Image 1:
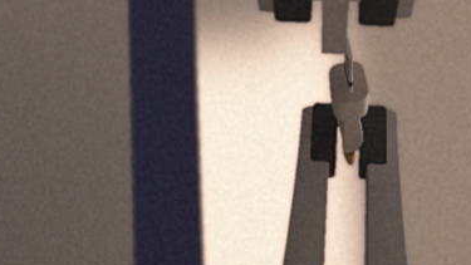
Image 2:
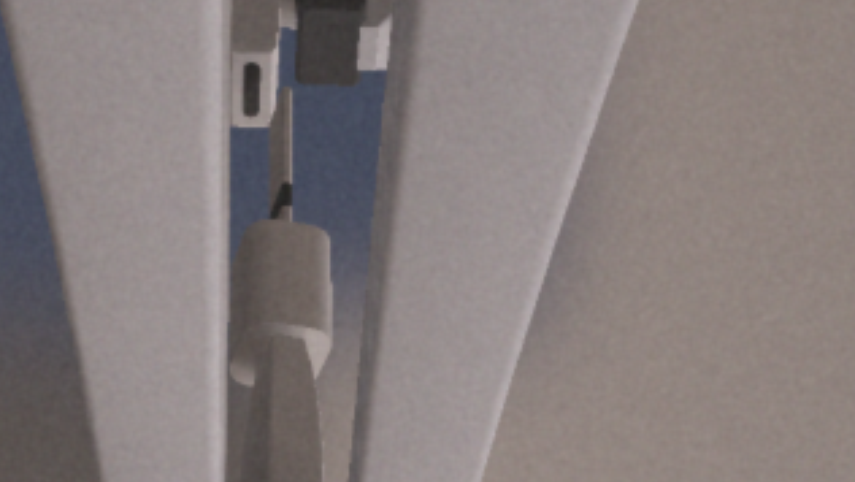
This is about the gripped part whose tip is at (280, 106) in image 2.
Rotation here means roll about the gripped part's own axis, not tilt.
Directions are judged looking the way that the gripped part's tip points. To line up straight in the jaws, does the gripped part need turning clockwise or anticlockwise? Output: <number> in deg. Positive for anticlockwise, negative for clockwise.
14
